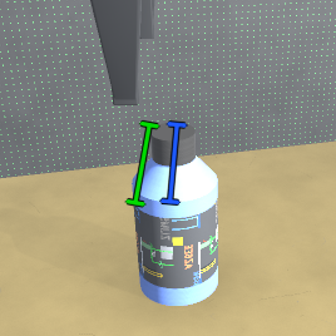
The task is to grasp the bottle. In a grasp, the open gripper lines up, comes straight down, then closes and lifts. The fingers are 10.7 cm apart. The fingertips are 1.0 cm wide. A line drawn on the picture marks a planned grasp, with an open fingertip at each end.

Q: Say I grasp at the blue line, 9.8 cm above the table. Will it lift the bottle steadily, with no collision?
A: Yes.
